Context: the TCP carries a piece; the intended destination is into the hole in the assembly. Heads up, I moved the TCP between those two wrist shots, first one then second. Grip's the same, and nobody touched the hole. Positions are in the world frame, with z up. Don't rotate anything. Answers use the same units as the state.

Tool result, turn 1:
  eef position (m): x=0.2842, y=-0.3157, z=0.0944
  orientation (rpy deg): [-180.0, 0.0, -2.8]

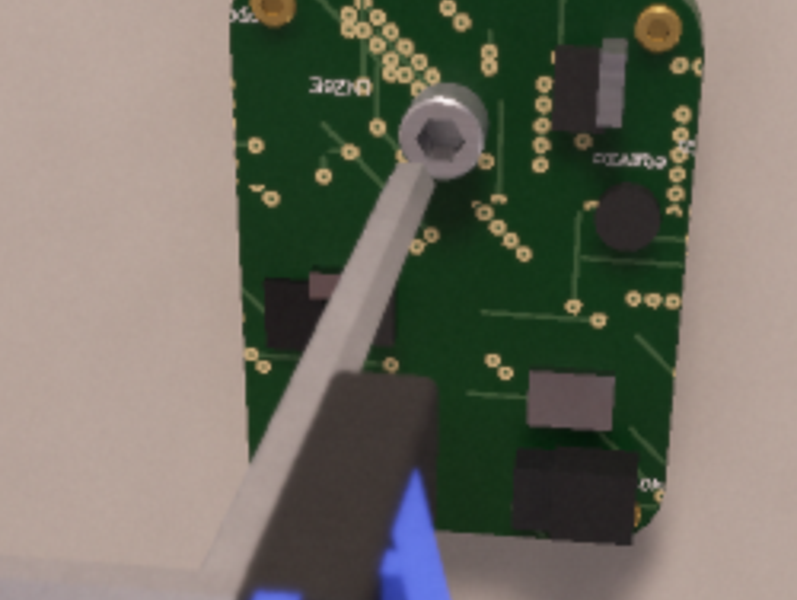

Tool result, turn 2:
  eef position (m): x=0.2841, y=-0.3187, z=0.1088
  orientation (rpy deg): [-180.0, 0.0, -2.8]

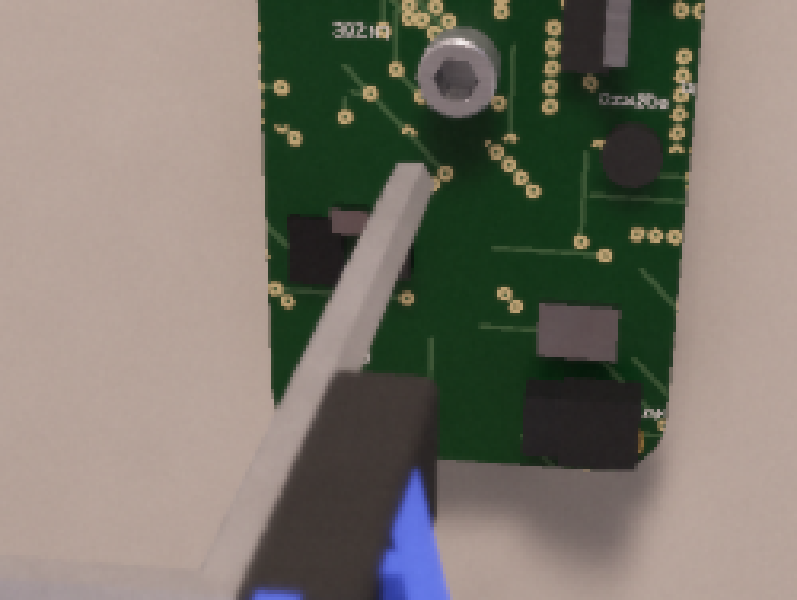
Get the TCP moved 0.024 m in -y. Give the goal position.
x=0.2841, y=-0.3427, z=0.1088
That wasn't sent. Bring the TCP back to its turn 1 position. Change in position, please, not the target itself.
x=0.0001, y=0.0030, z=-0.0144
